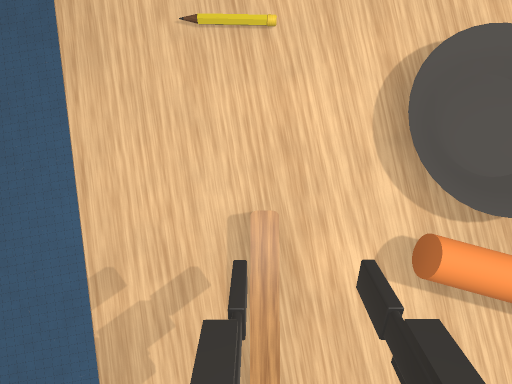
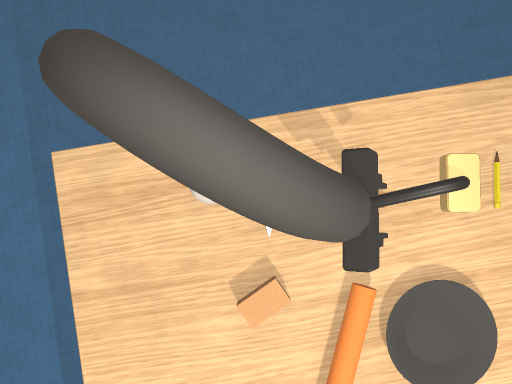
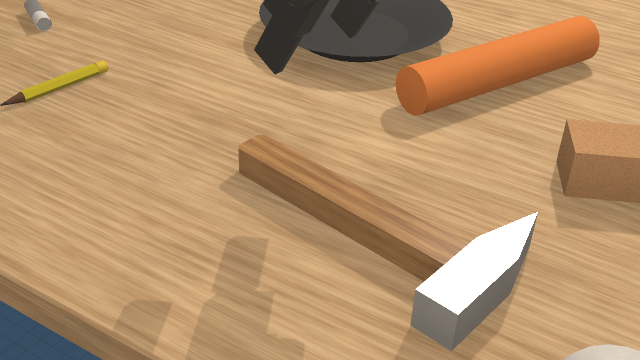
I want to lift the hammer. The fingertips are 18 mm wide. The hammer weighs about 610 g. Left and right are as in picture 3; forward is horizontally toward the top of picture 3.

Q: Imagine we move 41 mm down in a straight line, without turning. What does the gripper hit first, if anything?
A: Nothing
